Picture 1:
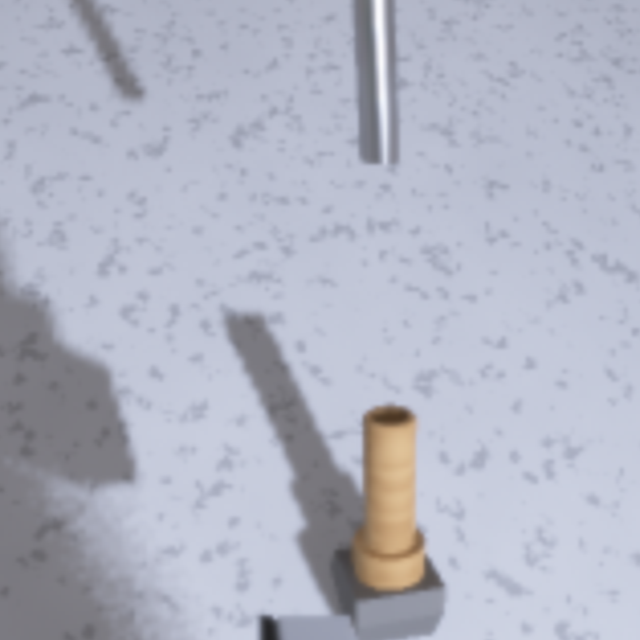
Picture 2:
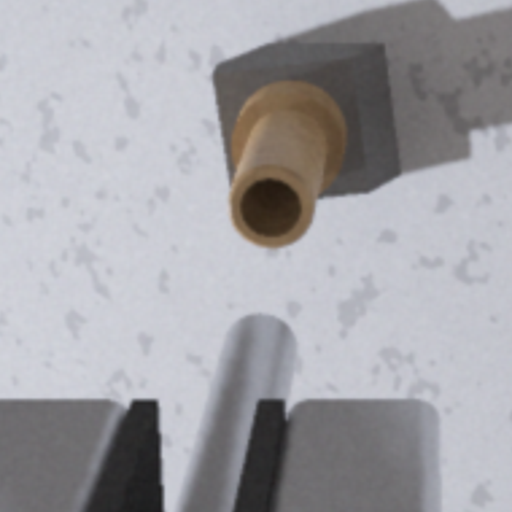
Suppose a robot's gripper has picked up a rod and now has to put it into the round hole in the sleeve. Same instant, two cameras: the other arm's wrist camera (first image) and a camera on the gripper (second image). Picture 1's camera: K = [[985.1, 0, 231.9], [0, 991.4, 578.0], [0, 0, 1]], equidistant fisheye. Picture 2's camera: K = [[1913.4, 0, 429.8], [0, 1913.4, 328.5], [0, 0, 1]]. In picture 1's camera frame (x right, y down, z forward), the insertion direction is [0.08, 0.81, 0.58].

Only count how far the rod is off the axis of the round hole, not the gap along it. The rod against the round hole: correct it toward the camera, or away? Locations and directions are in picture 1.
toward the camera
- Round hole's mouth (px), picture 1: x=389, y=415
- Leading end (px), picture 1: x=380, y=160
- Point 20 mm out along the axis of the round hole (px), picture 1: x=388, y=304
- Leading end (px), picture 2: x=260, y=348
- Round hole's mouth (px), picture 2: x=270, y=208
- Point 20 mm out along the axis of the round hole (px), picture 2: x=253, y=267
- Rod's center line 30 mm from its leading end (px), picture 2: x=224, y=500
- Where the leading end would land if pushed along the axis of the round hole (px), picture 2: x=295, y=204
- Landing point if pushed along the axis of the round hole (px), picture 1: x=384, y=409
